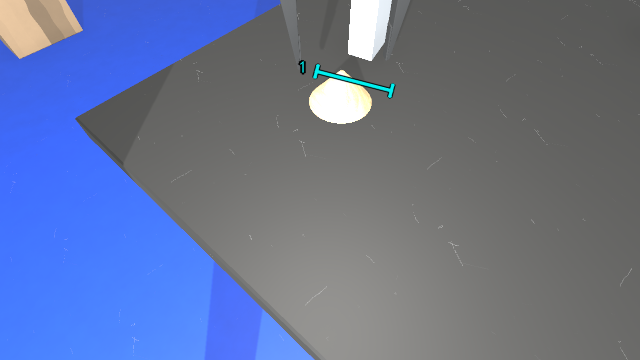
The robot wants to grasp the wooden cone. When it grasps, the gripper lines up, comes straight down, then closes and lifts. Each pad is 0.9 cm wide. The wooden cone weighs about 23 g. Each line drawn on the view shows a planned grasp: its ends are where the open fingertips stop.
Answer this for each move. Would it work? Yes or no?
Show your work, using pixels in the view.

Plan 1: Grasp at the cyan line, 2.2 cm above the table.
Open fingertips: (316, 71) and (391, 90)
Way in: clear.
The fingers overlap it by 1.2 cm from their tips.
They meet a corner or a slope.
That's too steep for friction to hold.
Answer: No
